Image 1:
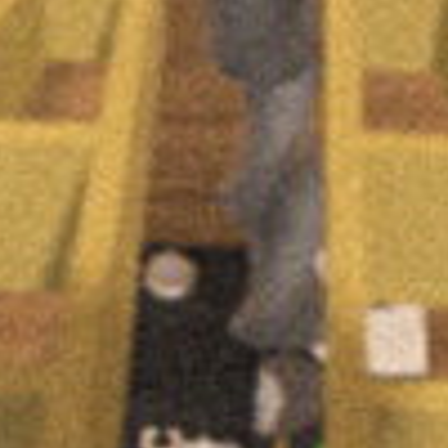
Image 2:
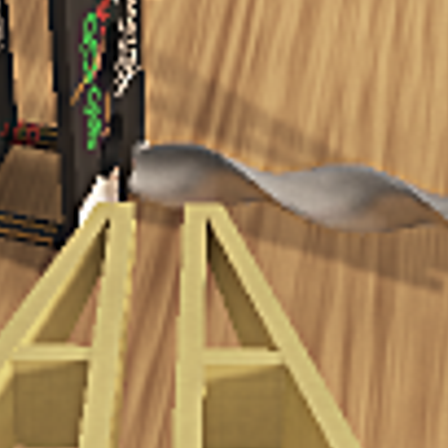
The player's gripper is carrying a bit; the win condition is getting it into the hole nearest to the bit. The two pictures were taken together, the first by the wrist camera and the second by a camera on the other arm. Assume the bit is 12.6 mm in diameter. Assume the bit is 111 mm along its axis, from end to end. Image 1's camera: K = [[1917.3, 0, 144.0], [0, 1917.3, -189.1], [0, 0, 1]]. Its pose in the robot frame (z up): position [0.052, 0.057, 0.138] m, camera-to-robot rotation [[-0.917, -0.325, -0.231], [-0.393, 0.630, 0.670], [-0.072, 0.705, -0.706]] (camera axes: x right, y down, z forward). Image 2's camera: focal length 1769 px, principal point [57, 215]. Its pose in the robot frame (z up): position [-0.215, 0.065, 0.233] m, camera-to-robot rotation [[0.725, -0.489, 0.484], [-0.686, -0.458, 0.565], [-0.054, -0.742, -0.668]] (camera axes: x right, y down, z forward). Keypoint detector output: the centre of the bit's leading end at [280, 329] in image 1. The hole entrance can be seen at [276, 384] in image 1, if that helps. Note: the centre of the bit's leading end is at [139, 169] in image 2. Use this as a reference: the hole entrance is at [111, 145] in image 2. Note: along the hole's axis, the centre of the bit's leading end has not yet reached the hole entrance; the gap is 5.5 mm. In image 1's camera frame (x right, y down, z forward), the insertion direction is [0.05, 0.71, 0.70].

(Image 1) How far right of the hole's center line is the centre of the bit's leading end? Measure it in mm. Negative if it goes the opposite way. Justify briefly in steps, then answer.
Leading end at [280, 329], hole at [276, 384]
Gap along the axis ≈ 5.5 mm
Pushed straight in, it lands at [280, 352]
Its miss has a component of 4.1 px right
Scale that way ≈ 8.14 px/mm
Offset = 4.1 / 8.14 = 0.5 mm
=> 0.5
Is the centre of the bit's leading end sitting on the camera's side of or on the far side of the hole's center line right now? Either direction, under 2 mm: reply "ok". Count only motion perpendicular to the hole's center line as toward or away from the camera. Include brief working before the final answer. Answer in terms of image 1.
Image 1: leading end at [280, 329], hole at [276, 384]
Image 2: leading end at [139, 169], hole at [111, 145]
Let g be the gap along the axis, d the offset away from image 1's camera, and s the offset to the right in image 1
s ≈ 0.5 mm
In image 1 it looks 6.4 mm out along the axis: 0.48 g + 0.88 d = 6.4
In image 2 it looks 6.0 mm out along the axis: 0.96 g + 0.19 d - 0.2 s = 6.0
Solving: g = 5.5 mm, d = 4.3 mm
=> Far side
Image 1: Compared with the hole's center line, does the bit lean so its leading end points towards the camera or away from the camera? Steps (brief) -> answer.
Leading end at [280, 329]
50 mm back along its center line: [267, 102]
If it were straight, that would be at [280, 78]
The difference has a component of 23.4 px towards the camera
At about 7.84 px/mm, that's 23.4 / 7.84 = 3.0 mm
Its tail end leans asin(3.0 / 50) = 3° that way, so its leading end points away from the camera
=> Away
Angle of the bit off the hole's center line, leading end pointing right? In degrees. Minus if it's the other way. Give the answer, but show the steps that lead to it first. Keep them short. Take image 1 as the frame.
Leading end at [280, 329]
50 mm back along its center line: [267, 102]
If it were straight, that would be at [280, 78]
The difference has a component of 12.9 px left
At about 9.73 px/mm, that's 12.9 / 9.73 = 1.3 mm
Its tail end leans asin(1.3 / 50) = 1° that way, so its leading end points right
=> 1
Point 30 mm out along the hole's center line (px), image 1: [276, 249]
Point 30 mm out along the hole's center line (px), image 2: [266, 175]
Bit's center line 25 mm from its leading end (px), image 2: [268, 187]
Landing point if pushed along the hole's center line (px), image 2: [111, 164]
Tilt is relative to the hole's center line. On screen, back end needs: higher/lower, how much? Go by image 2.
Lower, 4°
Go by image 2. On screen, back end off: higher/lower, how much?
Higher, 4°
